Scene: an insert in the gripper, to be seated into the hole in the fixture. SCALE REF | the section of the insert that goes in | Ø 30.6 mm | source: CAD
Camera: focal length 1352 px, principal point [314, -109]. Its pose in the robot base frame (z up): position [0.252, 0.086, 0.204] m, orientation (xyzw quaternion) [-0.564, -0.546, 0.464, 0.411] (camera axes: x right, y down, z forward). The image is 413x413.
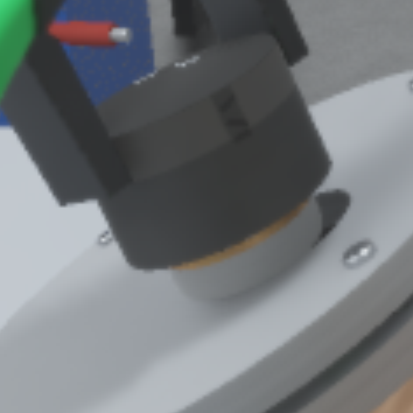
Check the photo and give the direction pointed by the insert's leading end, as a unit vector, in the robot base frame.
[0.09, 0.34, -0.94]
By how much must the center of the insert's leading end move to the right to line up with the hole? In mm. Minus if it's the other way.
6.8
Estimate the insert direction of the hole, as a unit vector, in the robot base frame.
[0.08, 0.45, -0.89]
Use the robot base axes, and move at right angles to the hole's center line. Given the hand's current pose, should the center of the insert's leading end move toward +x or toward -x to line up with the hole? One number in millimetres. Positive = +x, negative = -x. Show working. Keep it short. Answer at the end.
Move to the right ≈ 6.8 mm, along [-0.31, 0.86, 0.41]
Move further from the camera ≈ 5.1 mm, along [-0.95, -0.24, -0.21]
x: 6.8 × -0.31 + 5.1 × -0.95 = -7.0 mm
=> -7.0
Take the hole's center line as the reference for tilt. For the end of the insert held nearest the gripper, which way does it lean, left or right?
right
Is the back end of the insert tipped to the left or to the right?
right
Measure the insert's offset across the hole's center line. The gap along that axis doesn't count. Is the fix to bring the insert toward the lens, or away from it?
Away from the lens, 5.1 mm.
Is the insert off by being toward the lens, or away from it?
Toward the lens, 5.1 mm.
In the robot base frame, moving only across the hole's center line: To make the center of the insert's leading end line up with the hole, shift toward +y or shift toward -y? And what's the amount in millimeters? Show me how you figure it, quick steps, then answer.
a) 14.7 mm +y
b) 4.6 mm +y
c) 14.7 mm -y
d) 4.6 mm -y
Move to the right ≈ 6.8 mm, along [-0.31, 0.86, 0.41]
Move further from the camera ≈ 5.1 mm, along [-0.95, -0.24, -0.21]
y: 6.8 × 0.86 + 5.1 × -0.24 = 4.6 mm
=> b
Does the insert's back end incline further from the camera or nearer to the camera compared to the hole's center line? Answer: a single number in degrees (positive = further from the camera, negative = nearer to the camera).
-2
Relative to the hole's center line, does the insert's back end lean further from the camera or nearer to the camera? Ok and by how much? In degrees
2 degrees nearer
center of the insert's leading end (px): [252, 256]
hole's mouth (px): [282, 237]
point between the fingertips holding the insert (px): [191, 126]
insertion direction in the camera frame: [0.51, 0.85, 0.11]
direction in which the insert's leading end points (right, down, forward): [0.41, 0.91, 0.12]
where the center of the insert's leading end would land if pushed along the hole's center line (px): [257, 264]
